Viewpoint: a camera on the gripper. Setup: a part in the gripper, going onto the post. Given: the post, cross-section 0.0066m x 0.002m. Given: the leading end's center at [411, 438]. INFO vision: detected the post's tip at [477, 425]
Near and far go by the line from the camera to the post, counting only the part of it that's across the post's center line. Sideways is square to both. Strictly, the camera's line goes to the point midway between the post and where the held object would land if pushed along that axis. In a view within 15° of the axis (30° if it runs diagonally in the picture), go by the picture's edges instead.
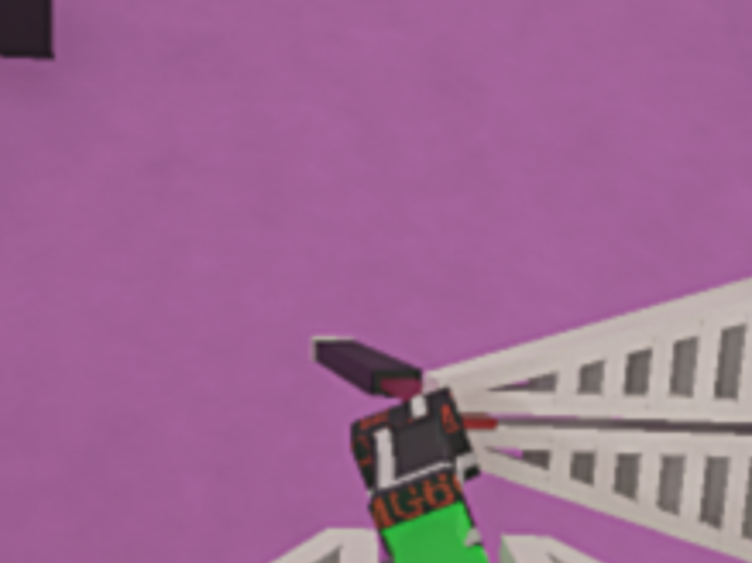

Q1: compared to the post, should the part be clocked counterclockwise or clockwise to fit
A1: clockwise
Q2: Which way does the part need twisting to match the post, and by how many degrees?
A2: Clockwise, 23°
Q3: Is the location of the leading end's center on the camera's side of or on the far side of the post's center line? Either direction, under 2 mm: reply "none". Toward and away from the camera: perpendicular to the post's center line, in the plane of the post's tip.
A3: Camera's side
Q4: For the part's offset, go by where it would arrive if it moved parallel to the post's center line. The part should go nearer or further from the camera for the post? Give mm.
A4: Further, 8 mm.
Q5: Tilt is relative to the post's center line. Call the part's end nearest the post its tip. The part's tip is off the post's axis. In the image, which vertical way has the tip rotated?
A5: Up
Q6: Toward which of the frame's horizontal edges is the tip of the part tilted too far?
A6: Toward the top edge
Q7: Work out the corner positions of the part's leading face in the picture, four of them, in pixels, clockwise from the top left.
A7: [348, 422], [449, 384], [474, 453], [375, 490]
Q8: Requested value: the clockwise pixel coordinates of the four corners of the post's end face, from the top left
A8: [459, 422], [495, 422], [494, 428], [458, 428]
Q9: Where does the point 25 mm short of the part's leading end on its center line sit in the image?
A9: [419, 484]
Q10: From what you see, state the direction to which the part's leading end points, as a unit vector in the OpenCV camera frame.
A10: [0.02, -0.34, 0.94]
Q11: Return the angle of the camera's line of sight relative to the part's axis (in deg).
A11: 14
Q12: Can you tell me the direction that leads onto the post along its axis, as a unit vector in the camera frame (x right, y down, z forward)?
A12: [-0.15, -0.24, 0.96]
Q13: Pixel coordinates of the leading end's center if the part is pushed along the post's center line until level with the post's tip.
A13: [409, 436]
